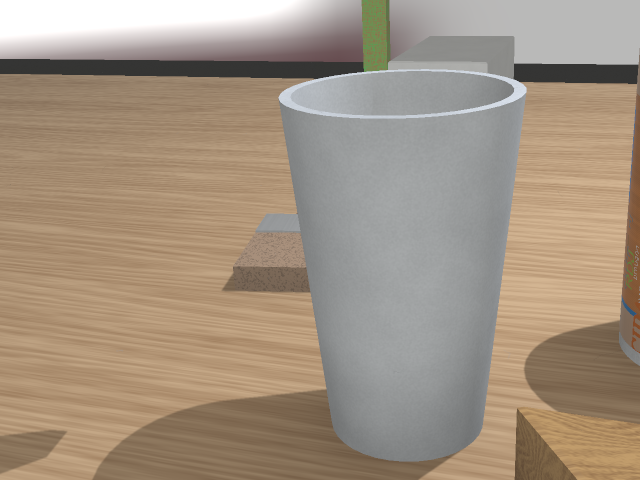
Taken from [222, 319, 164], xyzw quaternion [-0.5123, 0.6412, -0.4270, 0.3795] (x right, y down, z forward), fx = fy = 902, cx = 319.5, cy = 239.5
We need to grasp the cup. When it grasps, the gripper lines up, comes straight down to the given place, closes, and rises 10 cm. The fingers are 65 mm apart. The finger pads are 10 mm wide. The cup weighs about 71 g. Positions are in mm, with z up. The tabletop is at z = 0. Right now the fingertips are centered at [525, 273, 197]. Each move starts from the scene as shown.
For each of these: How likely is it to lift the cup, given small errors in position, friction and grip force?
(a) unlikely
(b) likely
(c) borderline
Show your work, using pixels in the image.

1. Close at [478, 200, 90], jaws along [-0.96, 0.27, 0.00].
Open fingertips: [570, 173] and [537, 120]
Their height above the table: 90 mm
Way in: clear.
Between the pads: nothing. They close 5 mm to the side of it.
Answer: a

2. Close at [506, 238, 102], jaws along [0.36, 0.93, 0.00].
Open fingertips: [312, 100] and [510, 98]
Their height above the table: 102 mm
Way in: clear.
The fingers overlap it by 9 mm from their tips.
They meet a corner or a slope.
That's too steep for friction to hold.
Answer: a

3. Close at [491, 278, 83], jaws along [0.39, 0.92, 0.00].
Open fingertips: [201, 178] and [403, 180]
Their height above the table: 83 mm
Way in: clear.
The fingers overlap it by 28 mm from their tips.
Width at the pads: 6 mm
Once gripped, the pads press on it head-on.
Weight: about 71 g
Center of mass: [404, 270], 33 mm horizontally from the middle of where it's gripped
The pads can hold that.
Answer: b

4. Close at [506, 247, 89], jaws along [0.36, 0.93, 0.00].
Open fingertips: [288, 143] and [482, 143]
Their height above the table: 89 mm
Way in: a finger hits the cup at [494, 75].
Answer: a

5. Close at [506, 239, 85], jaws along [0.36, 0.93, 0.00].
Open fingertips: [311, 150] and [505, 150]
Their height above the table: 85 mm
Way in: clear.
The fingers overlap it by 26 mm from their tips.
They meet a corner or a slope.
That's too steep for friction to hold.
Answer: a

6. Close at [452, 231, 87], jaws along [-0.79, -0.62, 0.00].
Open fingertips: [393, 170] and [596, 207]
Their height above the table: 87 mm
Way in: clear.
The fingers overlap it by 24 mm from their tips.
Width at the pads: 5 mm
Once gripped, the pads press on it head-on.
Weight: about 71 g
Center of mass: [404, 270], 33 mm horizontally from the middle of where it's gripped
The pads can hold that.
Answer: b

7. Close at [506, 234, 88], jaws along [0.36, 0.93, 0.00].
Open fingertips: [325, 140] and [520, 139]
Their height above the table: 88 mm
Way in: clear.
The fingers overlap it by 23 mm from their tips.
They meet a corner or a slope.
That's too steep for friction to hold.
Answer: a

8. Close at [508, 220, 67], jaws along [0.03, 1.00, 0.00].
Open fingertips: [367, 203] and [548, 185]
Their height above the table: 67 mm
Way in: a finger hits the cup at [353, 76].
Answer: a
